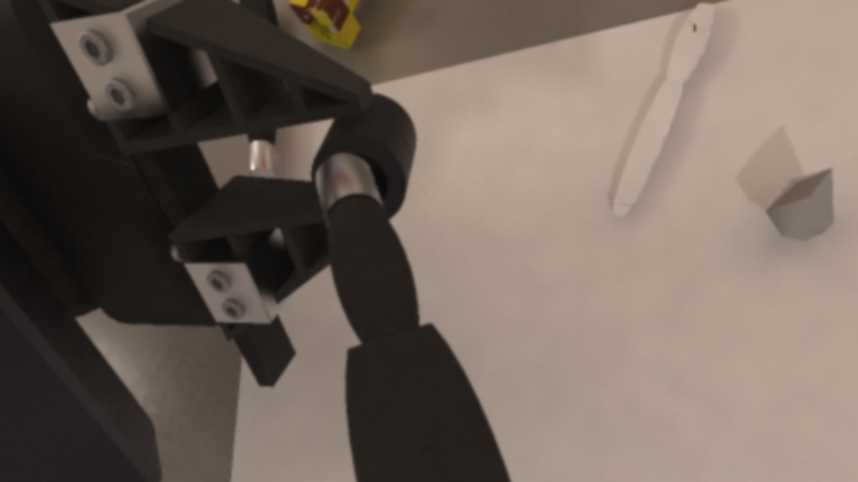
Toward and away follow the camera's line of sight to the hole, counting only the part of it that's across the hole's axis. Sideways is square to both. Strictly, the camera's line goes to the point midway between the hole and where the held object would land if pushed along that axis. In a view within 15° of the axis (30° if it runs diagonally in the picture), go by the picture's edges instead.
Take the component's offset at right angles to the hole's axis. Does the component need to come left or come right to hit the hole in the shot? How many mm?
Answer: Right, 3 mm

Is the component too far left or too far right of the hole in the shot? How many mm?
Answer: Left, 3 mm

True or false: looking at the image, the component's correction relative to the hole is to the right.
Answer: True

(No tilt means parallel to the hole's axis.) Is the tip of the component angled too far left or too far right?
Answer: Too far left

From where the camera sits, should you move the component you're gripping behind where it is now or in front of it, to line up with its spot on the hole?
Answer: Behind

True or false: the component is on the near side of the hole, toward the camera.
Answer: True

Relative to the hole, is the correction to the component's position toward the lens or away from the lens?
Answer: Away from the lens
